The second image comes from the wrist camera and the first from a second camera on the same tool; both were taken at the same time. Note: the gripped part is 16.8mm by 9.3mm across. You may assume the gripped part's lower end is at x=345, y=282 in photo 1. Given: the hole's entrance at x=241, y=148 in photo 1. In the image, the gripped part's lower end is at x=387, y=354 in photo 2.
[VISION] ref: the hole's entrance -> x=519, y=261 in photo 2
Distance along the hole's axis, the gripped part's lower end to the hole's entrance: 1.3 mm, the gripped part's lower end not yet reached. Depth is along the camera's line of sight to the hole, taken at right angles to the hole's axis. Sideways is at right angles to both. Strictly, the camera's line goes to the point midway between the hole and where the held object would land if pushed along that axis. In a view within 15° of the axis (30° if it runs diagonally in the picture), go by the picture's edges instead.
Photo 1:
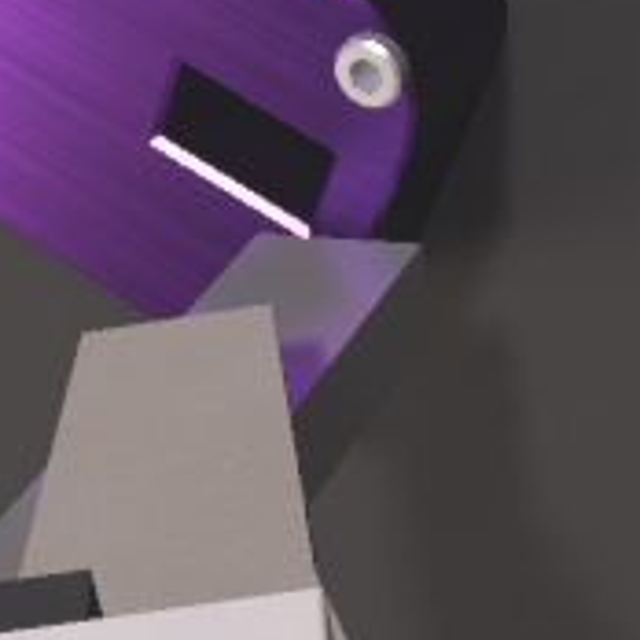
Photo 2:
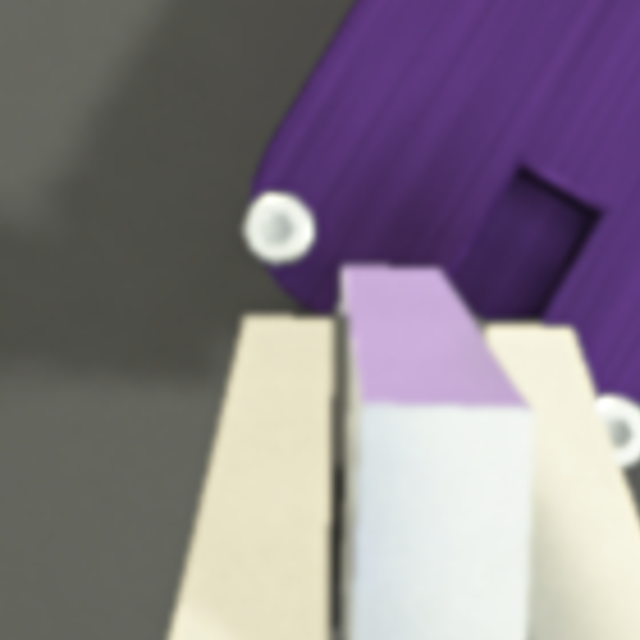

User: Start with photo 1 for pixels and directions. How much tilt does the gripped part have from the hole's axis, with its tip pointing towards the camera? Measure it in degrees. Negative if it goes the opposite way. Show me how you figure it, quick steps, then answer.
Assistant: If it were straight, the gripped part would be seen about 45° from end-on
It's seen about 39° from end-on
Its tail end leans 45 - 39 = 6° towards the camera, so its tip points away from the camera
So: -6
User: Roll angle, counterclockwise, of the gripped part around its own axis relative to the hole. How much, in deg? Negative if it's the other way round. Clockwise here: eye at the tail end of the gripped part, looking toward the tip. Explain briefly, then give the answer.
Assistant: Across its tip, its midline runs from x=265, y=275 to x=427, y=288
Matched to the hole, that would run from x=268, y=239 to x=422, y=325
So it's rolled about 29° counterclockwise
So: 29
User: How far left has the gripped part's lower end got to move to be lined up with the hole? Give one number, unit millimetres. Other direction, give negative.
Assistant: 15.8
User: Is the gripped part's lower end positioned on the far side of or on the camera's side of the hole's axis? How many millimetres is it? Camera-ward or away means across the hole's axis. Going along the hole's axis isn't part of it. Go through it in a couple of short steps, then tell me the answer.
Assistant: Tip at x=345, y=282, hole at x=241, y=148
Gap along the axis ≈ 1.3 mm
Pushed straight in, it lands at x=351, y=275
Its miss has a component of 13.0 px away from the camera
Scale that way ≈ 7.63 px/mm
Offset = 13.0 / 7.63 = 1.7 mm
So: 1.7 mm to the far side
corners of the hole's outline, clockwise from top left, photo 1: x=177, y=63, x=332, y=156, x=304, y=231, x=156, y=140
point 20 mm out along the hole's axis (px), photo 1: x=124, y=258
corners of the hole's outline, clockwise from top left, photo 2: x=521, y=161, x=606, y=212, x=518, y=362, x=433, y=311
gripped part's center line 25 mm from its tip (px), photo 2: x=400, y=403
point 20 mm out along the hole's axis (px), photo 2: x=536, y=261
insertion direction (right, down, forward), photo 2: [0.02, 0.10, 0.99]
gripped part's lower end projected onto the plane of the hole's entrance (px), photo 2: x=387, y=353
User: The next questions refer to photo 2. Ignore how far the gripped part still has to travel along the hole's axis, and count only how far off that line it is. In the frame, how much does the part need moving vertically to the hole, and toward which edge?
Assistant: 9.0 mm, toward the top edge
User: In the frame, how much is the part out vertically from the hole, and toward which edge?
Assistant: 9.0 mm, toward the bottom edge
